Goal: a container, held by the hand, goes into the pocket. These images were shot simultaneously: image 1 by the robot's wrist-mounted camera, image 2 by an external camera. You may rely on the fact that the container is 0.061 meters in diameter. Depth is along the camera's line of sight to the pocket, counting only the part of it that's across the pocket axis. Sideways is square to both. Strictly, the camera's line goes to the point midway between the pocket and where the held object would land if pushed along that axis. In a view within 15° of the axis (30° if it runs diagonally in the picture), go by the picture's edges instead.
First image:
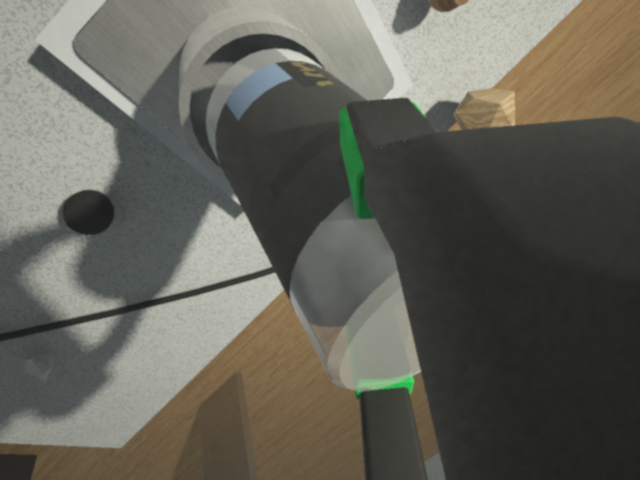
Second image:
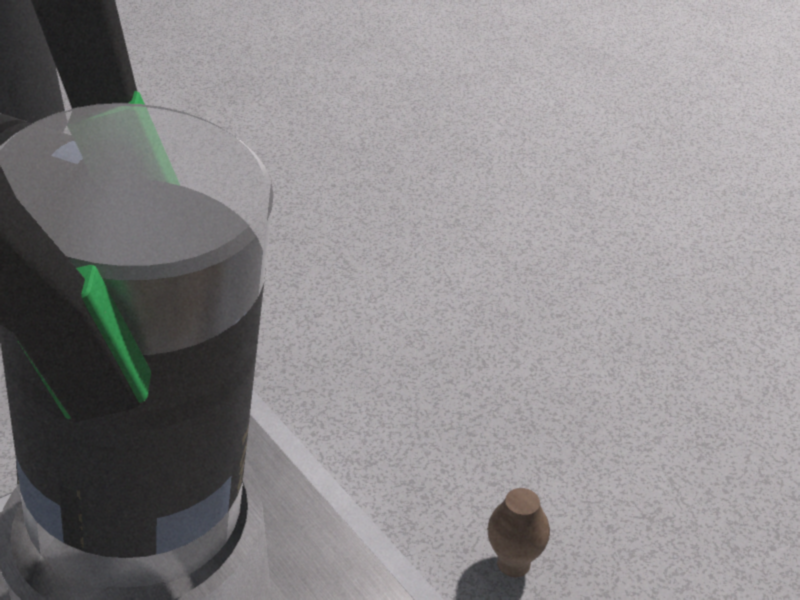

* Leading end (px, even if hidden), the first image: [273, 121]
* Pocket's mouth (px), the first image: [267, 116]
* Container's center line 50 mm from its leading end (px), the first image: [321, 178]
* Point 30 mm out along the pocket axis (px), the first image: [280, 142]
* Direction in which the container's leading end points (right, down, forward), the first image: [-0.44, -0.63, 0.64]
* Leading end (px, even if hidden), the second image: [134, 500]
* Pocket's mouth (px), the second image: [131, 514]
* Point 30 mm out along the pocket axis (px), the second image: [115, 443]
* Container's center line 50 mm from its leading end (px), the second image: [133, 385]
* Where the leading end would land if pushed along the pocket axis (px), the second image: [137, 514]
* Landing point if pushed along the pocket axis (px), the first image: [270, 116]
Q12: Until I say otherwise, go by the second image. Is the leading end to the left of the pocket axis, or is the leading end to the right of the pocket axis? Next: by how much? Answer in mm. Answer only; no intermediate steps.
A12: Right, 1.7 mm
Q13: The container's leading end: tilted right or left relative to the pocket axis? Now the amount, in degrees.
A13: Left, 7°
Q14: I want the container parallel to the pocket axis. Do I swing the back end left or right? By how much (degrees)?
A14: Left, 7°
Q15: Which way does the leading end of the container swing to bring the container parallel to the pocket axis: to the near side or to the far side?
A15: Near side
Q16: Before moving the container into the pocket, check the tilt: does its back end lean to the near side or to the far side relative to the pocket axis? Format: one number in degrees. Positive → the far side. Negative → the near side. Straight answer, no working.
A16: -7
